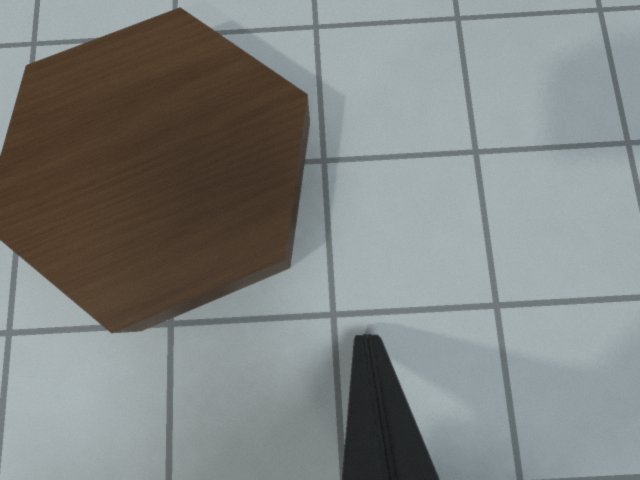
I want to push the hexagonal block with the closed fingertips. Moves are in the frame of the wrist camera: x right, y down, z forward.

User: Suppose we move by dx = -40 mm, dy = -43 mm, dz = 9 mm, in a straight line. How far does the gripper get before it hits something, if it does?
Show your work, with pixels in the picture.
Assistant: Path of the gripper's tip: [366, 340] to [215, 177]
Height above the table: 4 mm to 4 mm
After 25 mm, a finger hits the hexagonal block at [287, 264].
Answer: About 25 mm
